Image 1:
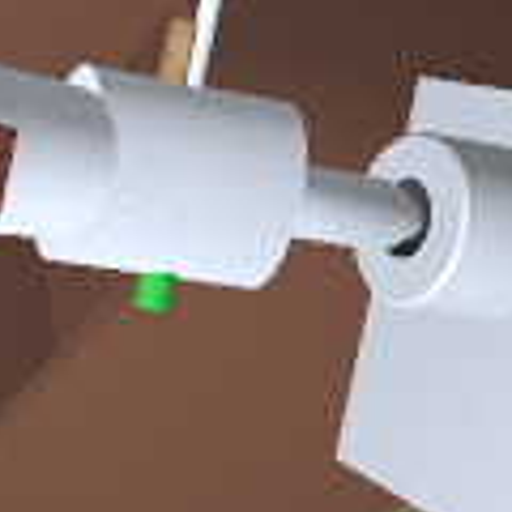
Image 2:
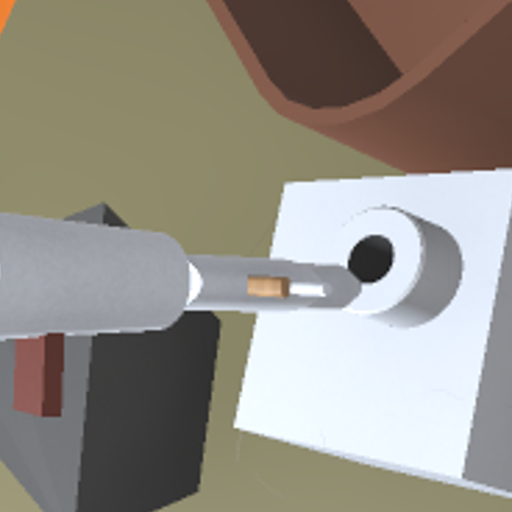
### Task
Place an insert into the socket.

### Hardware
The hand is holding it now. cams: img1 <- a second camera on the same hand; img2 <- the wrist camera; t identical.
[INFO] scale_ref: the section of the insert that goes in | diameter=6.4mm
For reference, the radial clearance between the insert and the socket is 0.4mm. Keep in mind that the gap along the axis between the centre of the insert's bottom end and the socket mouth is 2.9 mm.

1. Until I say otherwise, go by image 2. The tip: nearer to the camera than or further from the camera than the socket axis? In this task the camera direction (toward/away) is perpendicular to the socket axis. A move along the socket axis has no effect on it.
Nearer

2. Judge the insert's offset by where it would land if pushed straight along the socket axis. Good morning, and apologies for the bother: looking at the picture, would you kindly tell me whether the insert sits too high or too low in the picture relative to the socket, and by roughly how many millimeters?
Too low, by 4.8 mm

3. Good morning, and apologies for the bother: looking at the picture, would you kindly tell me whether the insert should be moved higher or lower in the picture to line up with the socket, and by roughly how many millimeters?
Higher, by 4.8 mm

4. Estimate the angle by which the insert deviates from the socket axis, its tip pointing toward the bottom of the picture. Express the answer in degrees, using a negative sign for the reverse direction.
-13

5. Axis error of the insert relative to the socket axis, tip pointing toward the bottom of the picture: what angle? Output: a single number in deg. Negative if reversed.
-13

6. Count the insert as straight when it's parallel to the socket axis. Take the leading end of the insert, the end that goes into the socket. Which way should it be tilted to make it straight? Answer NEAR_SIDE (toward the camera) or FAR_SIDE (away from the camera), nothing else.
NEAR_SIDE

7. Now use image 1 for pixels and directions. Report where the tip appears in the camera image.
[408, 219]

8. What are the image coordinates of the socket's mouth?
[404, 218]

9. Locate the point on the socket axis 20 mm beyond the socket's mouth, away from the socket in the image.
[199, 180]

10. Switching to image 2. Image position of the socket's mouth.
[370, 259]

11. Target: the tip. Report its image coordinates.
[352, 287]

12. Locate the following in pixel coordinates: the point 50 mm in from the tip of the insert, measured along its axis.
[69, 278]

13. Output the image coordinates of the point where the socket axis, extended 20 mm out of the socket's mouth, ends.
[274, 220]

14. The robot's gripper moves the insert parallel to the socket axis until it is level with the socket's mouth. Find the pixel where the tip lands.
[365, 292]

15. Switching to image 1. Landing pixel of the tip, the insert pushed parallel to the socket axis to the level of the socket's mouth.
[439, 224]

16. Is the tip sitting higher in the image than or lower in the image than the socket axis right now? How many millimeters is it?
0.0 mm
